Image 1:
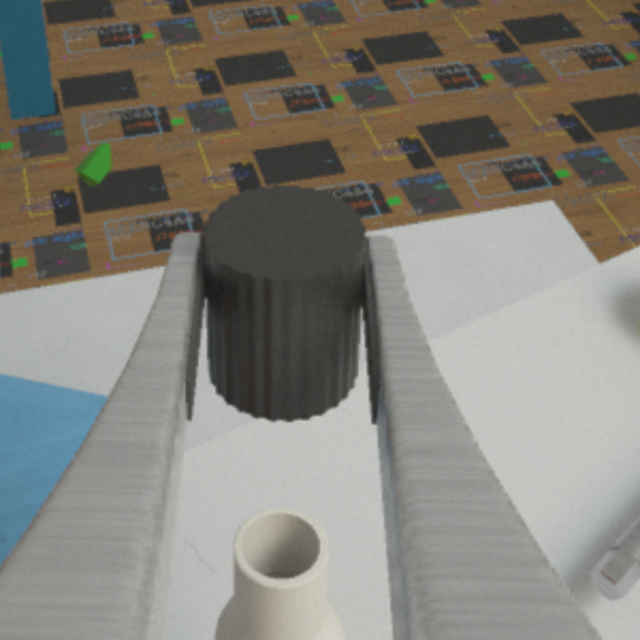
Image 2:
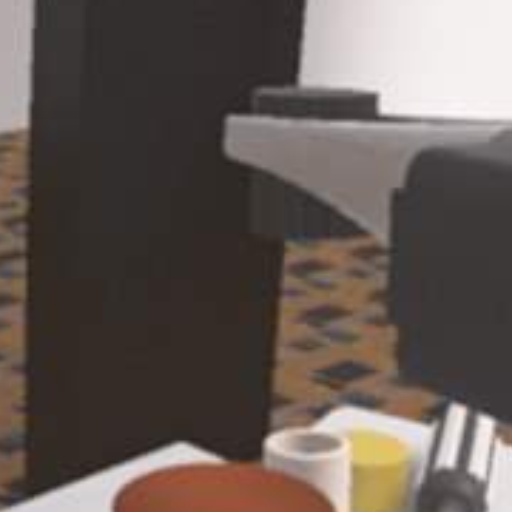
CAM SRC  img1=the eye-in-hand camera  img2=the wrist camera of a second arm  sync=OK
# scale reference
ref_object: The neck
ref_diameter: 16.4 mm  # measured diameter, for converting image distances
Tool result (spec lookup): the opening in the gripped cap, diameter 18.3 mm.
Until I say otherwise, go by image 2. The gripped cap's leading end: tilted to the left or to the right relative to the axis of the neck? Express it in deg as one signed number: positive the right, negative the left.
0
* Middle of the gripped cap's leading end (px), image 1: (282, 367)
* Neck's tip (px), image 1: (280, 545)
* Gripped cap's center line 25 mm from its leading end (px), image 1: (284, 232)
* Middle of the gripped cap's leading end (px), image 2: (313, 230)
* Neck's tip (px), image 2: (307, 442)
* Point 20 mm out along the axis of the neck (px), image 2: (309, 342)
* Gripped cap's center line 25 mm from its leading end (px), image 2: (316, 94)
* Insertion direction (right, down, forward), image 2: [-0.03, 0.90, 0.43]
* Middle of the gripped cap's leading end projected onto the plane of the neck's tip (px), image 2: (309, 443)
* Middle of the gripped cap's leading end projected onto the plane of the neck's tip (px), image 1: (280, 548)
